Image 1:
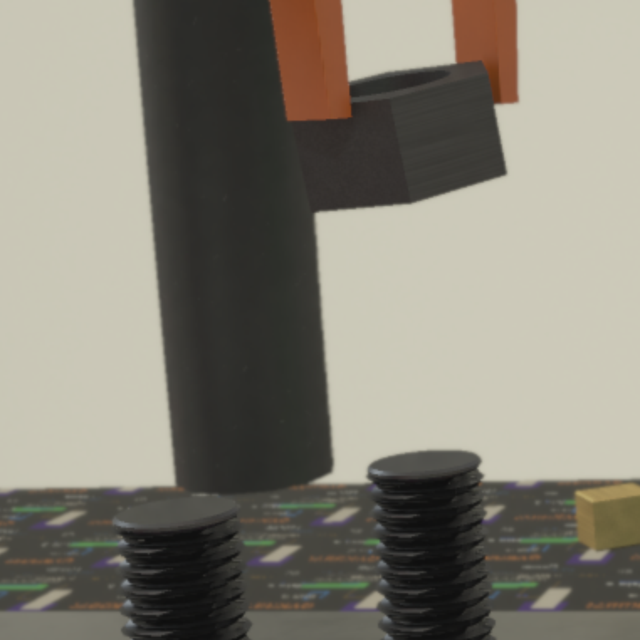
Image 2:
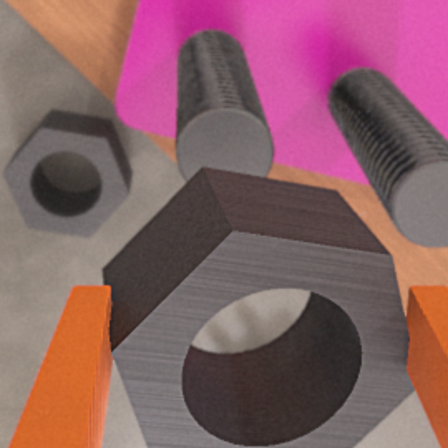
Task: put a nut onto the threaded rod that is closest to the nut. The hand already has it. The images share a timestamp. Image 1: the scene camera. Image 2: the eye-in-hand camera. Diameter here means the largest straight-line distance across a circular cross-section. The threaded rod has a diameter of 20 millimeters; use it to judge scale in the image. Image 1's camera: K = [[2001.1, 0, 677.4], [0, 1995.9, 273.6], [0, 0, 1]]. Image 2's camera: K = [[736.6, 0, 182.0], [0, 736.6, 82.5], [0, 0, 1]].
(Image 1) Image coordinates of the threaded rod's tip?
[424, 460]

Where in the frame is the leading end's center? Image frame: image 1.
[408, 184]

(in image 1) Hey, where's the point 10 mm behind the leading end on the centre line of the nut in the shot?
[396, 125]

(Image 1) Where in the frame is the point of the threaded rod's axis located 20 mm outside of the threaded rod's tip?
[414, 343]

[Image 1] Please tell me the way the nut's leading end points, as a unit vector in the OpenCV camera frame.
[0.17, 0.96, 0.23]

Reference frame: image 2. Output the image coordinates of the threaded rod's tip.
[225, 155]

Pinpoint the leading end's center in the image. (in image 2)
[237, 286]

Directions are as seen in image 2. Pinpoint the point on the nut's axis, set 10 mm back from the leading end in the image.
[257, 332]

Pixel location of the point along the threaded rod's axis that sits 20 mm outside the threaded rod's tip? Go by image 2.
[231, 201]

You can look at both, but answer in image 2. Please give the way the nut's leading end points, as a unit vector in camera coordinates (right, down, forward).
[-0.17, -0.29, 0.94]

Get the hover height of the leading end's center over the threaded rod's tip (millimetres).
46 mm

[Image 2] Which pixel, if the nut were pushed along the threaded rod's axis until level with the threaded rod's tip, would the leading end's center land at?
[220, 152]

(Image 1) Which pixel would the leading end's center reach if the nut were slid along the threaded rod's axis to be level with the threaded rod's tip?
[430, 459]

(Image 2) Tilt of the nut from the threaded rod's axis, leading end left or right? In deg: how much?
left, 9°

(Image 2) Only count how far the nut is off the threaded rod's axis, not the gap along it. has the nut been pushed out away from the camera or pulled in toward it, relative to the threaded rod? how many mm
pulled in toward the camera, 1 mm

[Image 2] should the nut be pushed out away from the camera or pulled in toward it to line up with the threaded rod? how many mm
pushed out away from the camera, 1 mm
